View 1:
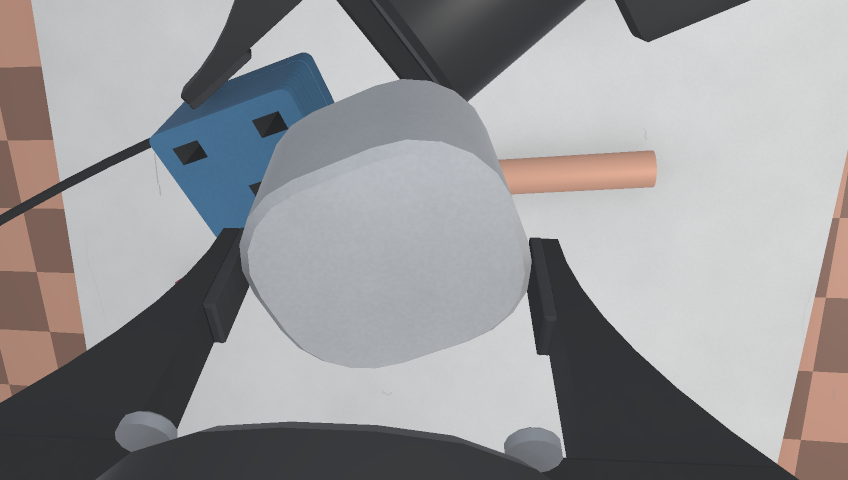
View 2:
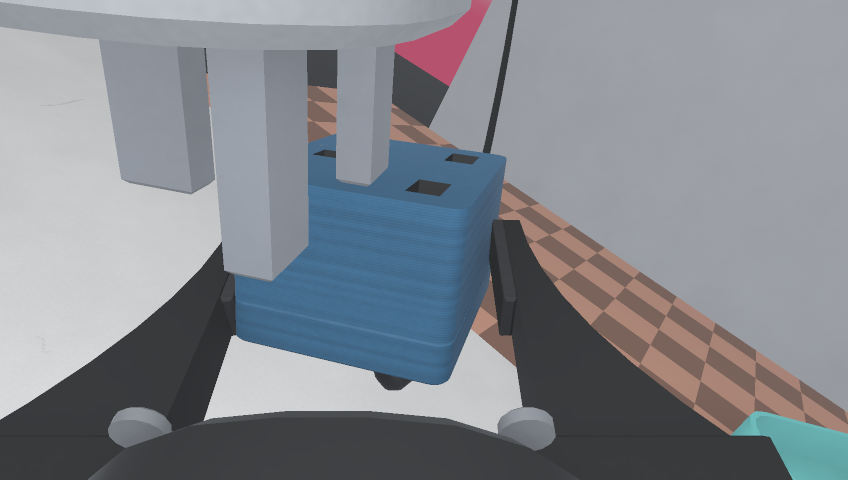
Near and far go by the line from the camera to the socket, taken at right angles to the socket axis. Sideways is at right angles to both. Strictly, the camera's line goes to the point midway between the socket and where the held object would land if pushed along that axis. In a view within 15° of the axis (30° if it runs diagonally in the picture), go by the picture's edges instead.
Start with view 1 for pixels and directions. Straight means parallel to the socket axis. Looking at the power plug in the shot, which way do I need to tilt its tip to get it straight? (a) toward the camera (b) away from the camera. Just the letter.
a
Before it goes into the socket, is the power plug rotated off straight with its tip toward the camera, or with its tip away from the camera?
It's rotated with its tip away from the camera.
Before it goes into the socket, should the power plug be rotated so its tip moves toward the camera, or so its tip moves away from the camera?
It should be rotated so its tip moves toward the camera.
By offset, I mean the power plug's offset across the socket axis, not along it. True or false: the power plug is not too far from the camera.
True
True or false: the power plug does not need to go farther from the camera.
False
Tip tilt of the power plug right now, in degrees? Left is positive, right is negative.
+4°
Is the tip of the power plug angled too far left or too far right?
Too far left
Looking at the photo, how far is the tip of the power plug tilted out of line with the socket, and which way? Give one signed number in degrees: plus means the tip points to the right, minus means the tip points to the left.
-4°
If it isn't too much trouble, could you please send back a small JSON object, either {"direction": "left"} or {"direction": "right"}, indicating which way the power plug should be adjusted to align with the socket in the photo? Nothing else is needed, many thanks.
{"direction": "left"}
